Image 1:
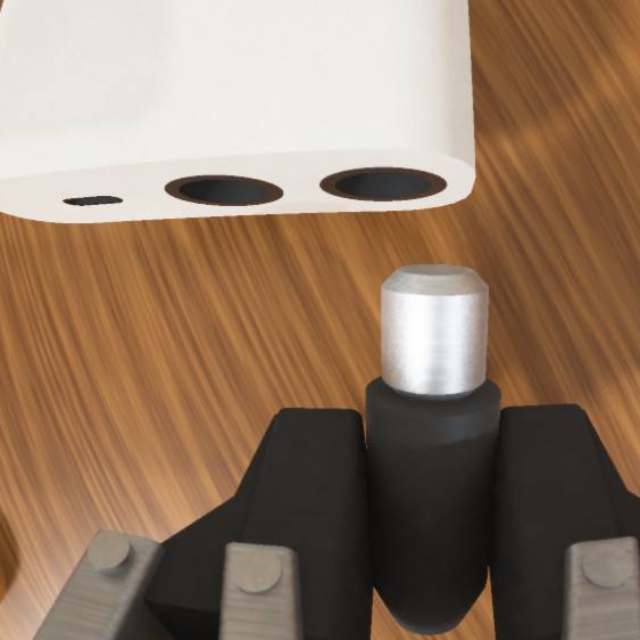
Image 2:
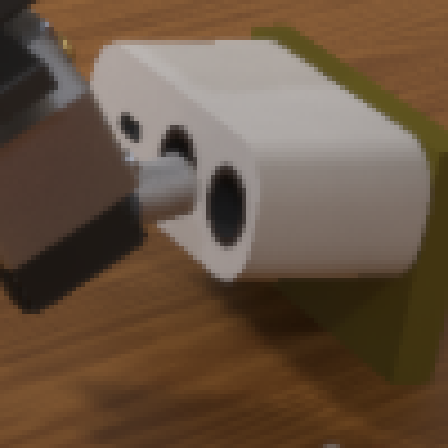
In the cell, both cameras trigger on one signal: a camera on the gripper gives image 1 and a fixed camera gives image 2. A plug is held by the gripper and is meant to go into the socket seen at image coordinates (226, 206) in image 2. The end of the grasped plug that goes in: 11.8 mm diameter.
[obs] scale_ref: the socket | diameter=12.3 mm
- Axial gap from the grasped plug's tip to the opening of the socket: 11.7 mm
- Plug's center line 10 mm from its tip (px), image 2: [139, 194]
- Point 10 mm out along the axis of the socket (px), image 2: [177, 207]
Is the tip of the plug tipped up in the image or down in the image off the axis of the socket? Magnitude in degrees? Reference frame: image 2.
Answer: Up, 14°
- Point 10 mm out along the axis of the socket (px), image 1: [383, 264]
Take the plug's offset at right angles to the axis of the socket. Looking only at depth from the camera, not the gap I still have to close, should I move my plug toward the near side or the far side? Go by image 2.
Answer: Toward the far side.
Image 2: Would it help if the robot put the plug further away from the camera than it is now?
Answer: Yes
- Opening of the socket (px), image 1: [383, 185]
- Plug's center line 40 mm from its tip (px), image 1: [429, 567]
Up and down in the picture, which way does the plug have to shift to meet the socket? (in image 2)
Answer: Down
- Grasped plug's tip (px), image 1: [435, 269]
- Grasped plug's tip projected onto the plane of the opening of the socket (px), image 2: [248, 180]
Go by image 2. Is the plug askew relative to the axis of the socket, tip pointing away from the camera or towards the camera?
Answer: Towards
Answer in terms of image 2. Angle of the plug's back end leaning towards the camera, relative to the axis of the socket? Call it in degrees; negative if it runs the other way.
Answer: -8
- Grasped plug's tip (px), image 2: [190, 181]
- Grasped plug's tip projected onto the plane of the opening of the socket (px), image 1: [433, 166]
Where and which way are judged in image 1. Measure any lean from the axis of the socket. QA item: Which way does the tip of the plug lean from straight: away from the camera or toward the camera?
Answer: The tip leans 16° toward the camera.
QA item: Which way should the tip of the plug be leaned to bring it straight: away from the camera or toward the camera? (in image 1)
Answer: The tip should be leaned 16° away from the camera.
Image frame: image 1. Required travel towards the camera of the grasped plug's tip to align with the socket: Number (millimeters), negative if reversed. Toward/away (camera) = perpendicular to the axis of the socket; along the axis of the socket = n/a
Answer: -8.1
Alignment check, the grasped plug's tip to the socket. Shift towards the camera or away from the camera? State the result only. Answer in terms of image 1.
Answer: Away
